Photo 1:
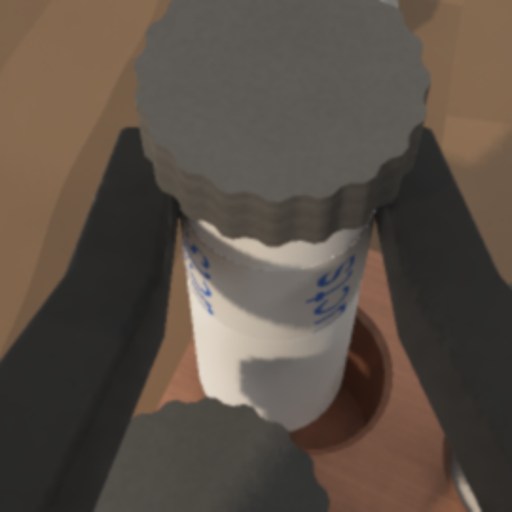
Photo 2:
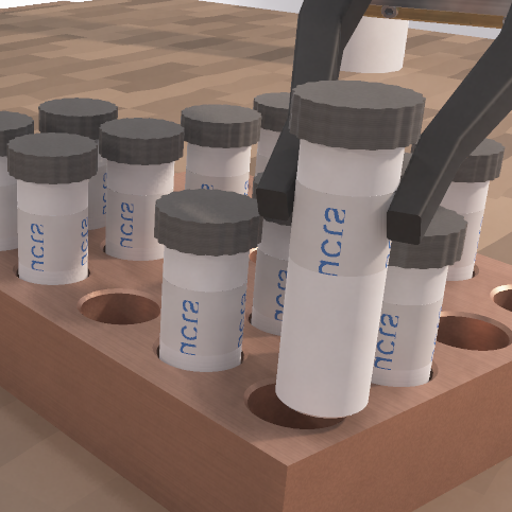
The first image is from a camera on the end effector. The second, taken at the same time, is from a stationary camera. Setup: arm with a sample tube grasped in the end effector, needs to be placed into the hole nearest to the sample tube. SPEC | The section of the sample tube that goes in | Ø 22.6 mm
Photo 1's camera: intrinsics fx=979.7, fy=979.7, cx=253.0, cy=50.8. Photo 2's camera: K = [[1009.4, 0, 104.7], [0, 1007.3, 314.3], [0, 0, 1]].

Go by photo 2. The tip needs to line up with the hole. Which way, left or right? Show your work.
Tip at (321, 397), hole at (296, 401)
Gap along the axis ≈ 3.0 mm
Pushed straight in, it lands at (319, 407)
Its miss has a component of 24.1 px right
Scale that way ≈ 4.08 px/mm
Offset = 24.1 / 4.08 = 5.9 mm
=> Left

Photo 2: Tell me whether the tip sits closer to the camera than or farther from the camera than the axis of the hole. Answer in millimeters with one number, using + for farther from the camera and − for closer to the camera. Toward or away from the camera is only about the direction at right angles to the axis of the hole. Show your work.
Photo 2: tip at (321, 397), hole at (296, 401)
Photo 1: tip at (270, 361), hole at (309, 367)
Let g be the gap along the axis, d the offset away from photo 2's camera, and s the offset to the right in photo 2
s ≈ 5.9 mm
In photo 2 it looks 1.9 mm out along the axis: 0.87 g + 0.49 d - 0.01 s = 1.9
In photo 1 it looks 0.1 mm out along the axis: 0.35 g - 0.85 d - 0.39 s = 0.1
Solving: g = 3.1 mm, d = -1.5 mm
=> -1.5
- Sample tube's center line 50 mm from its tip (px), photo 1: (276, 202)
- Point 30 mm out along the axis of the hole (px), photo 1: (319, 287)
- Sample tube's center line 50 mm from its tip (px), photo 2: (344, 205)
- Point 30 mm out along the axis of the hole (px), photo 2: (308, 292)
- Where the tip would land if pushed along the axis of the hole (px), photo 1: (270, 368)
